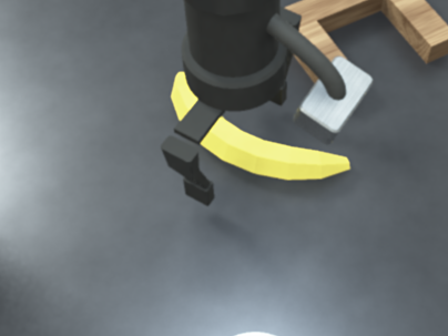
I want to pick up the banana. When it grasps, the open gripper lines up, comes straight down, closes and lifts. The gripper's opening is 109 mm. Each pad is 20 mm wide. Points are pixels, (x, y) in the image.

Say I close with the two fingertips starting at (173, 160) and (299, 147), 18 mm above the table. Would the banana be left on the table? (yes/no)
yes
